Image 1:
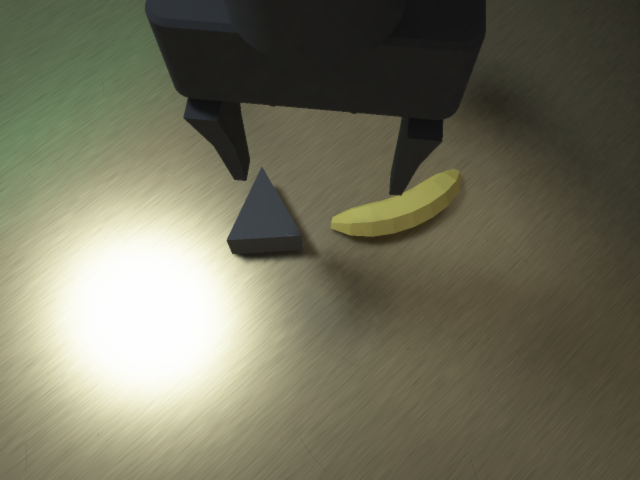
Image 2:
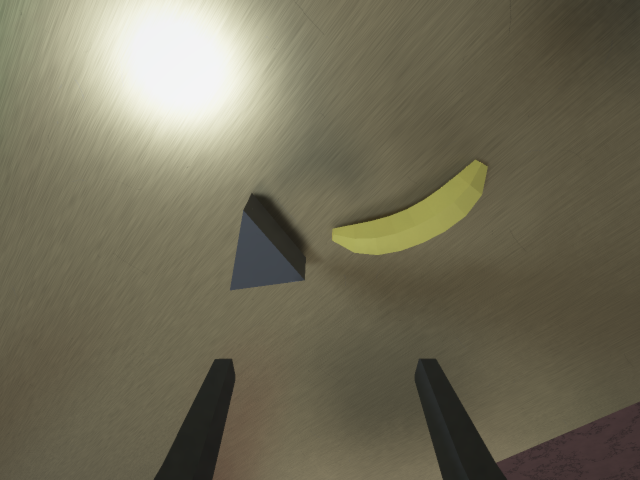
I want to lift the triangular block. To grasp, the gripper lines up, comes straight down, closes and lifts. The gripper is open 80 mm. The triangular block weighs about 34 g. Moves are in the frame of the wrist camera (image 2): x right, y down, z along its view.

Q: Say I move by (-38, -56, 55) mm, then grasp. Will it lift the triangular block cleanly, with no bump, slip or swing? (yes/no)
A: yes
